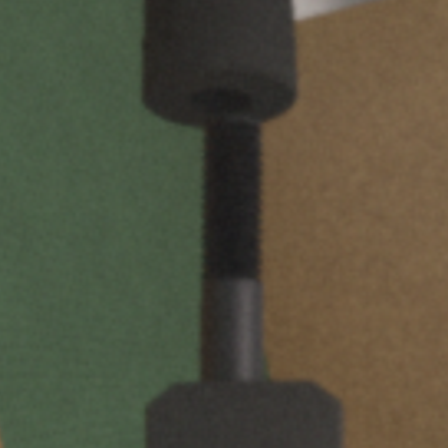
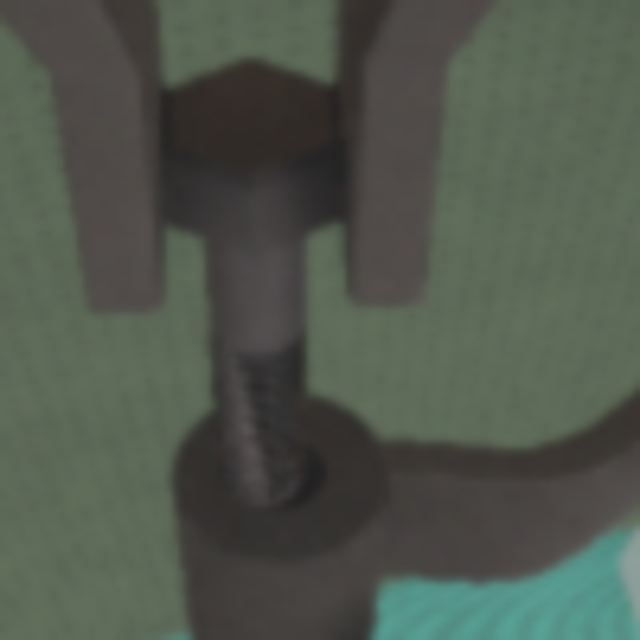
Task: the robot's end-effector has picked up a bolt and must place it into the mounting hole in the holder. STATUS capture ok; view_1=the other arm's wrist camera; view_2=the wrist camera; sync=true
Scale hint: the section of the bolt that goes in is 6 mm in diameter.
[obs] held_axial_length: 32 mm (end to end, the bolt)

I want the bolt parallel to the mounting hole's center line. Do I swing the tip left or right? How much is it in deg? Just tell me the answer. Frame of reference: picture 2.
0 deg
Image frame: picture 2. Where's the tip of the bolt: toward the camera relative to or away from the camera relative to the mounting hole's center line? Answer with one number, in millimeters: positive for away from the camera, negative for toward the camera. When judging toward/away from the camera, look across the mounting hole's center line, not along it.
-1.3
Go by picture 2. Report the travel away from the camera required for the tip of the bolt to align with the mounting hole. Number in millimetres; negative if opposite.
1.3
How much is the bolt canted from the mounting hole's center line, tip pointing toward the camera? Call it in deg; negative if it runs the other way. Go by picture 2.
1
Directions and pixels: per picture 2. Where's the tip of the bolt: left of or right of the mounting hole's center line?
Left
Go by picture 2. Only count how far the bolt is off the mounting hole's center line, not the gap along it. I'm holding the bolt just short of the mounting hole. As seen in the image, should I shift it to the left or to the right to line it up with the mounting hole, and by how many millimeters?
To the right, 1.3 mm
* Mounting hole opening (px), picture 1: (219, 101)
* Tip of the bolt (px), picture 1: (232, 126)
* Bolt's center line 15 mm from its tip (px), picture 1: (231, 278)
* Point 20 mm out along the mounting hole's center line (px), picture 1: (222, 308)
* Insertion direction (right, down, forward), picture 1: [-0.01, -0.98, 0.20]
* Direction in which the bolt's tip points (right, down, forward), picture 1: [0.01, -0.98, 0.20]
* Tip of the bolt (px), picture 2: (261, 471)
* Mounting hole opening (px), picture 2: (280, 472)
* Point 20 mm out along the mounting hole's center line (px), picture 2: (278, 281)
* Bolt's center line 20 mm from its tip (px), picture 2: (255, 268)
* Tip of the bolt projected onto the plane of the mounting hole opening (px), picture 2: (261, 487)
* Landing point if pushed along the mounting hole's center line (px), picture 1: (232, 106)
